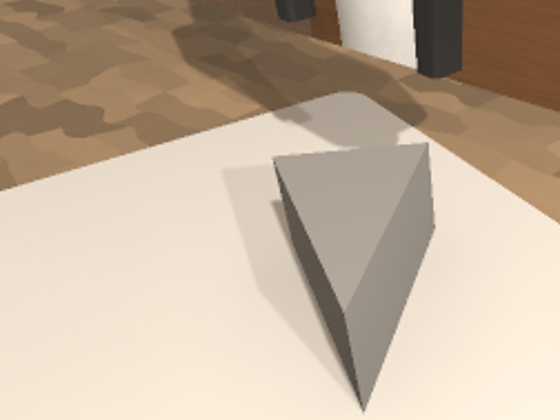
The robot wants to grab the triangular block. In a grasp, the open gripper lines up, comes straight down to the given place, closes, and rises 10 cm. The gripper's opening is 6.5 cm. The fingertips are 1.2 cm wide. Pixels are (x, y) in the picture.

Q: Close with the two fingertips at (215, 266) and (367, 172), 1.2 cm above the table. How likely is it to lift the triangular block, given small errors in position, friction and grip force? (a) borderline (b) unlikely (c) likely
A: a
